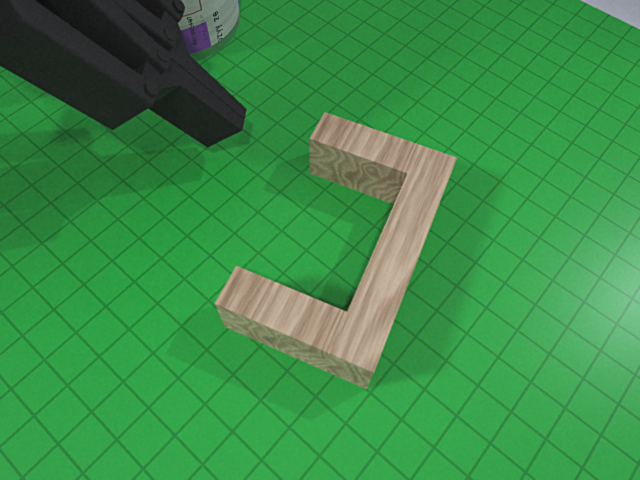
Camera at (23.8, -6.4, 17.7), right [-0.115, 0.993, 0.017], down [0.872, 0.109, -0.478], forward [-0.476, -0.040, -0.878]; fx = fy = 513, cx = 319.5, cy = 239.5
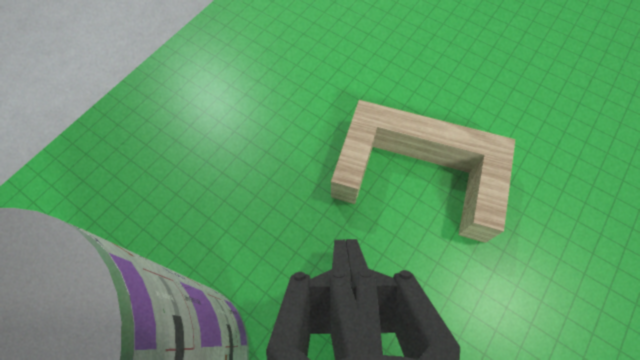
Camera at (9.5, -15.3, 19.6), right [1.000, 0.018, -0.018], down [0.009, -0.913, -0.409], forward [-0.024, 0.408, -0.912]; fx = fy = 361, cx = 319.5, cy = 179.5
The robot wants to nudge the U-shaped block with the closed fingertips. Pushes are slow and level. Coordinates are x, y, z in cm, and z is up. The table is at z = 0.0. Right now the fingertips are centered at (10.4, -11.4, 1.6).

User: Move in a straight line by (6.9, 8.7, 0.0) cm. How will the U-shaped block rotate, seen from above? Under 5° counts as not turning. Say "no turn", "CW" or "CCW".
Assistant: no turn

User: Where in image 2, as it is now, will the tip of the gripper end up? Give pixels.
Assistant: (461, 112)

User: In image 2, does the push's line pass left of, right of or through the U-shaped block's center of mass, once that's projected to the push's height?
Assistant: Through it
